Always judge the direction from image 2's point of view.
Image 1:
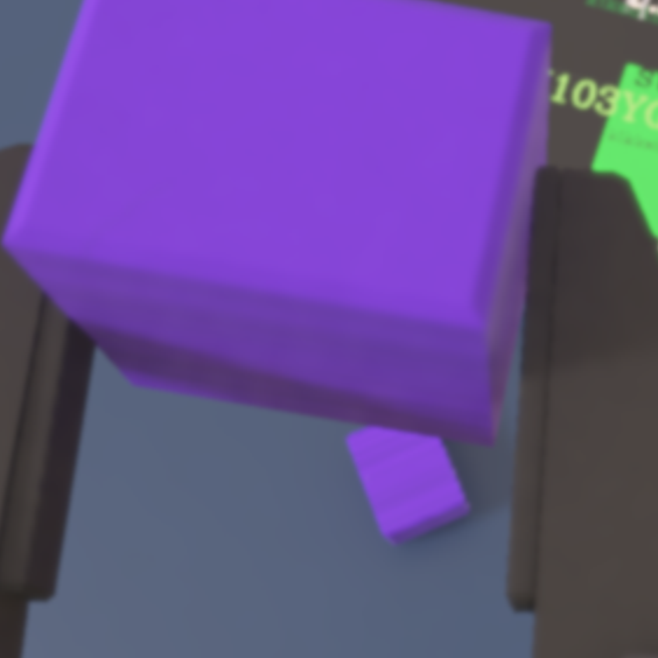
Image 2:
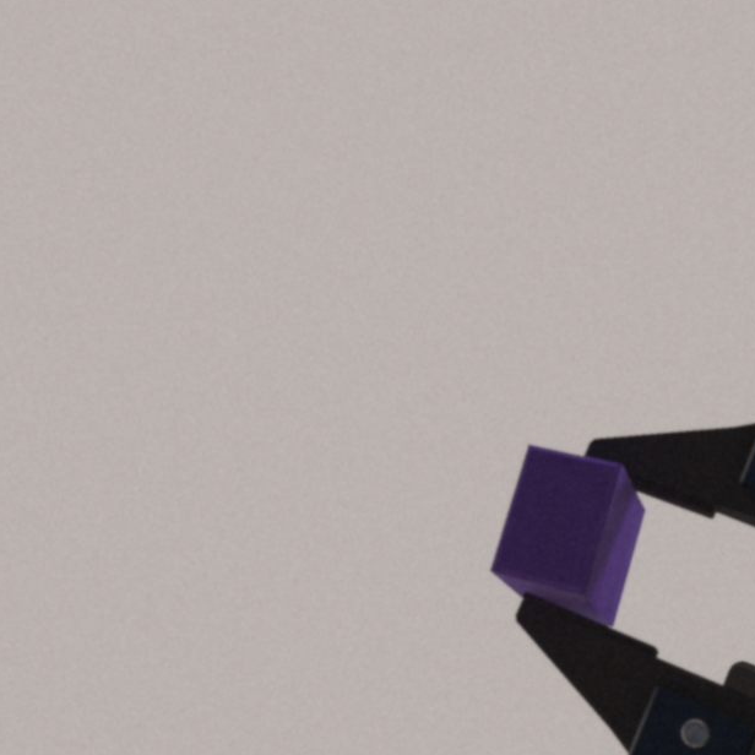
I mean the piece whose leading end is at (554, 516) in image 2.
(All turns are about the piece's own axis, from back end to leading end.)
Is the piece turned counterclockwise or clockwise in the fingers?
Counterclockwise
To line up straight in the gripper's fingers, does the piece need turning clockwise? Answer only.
Yes
